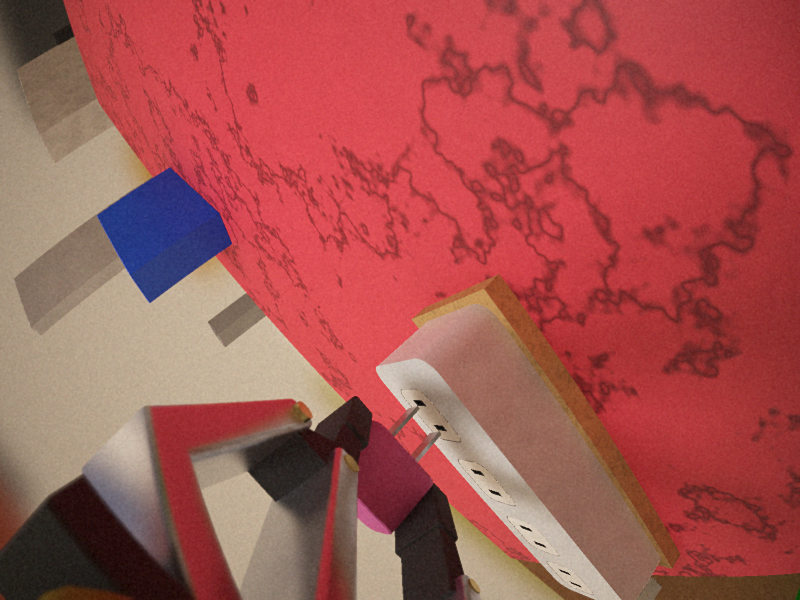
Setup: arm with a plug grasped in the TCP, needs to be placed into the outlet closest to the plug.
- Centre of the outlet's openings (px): [430, 415]
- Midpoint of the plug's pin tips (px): [425, 420]
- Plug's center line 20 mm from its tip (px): [391, 459]
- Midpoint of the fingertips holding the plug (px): [383, 464]
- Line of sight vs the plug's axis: 63 degrees
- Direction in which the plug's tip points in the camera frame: [0.61, -0.53, 0.58]
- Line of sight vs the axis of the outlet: 73 degrees
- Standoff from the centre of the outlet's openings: 2.8 mm
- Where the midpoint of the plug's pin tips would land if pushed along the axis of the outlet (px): [430, 415]
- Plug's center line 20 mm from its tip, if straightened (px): [386, 458]
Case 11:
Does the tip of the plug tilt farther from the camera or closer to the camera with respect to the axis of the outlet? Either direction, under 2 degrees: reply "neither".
Farther
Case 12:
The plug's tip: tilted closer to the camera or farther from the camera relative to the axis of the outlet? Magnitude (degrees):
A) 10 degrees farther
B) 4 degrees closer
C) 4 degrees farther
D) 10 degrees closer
A
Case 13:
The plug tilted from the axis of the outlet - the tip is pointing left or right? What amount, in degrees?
3 degrees left
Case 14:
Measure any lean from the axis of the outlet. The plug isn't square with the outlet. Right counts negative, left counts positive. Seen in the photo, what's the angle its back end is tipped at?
-3°
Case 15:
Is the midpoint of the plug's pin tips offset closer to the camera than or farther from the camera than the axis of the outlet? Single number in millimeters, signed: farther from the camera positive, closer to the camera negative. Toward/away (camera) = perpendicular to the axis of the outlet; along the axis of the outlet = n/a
-0.8
